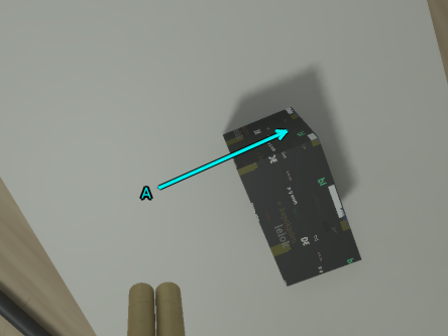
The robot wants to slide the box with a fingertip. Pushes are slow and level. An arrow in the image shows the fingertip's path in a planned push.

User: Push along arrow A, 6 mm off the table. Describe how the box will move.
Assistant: It slides, and turns clockwise by about 55° (seen from above).
